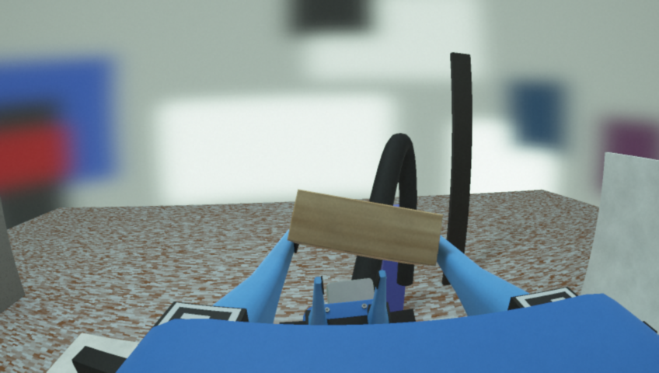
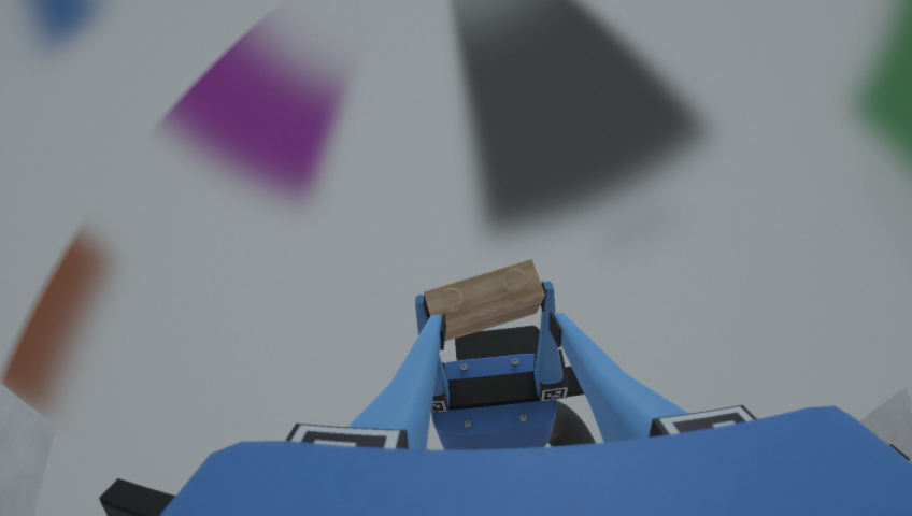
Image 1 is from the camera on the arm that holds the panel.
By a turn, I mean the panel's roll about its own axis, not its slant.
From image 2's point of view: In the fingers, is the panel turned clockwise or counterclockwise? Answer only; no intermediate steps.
Counterclockwise
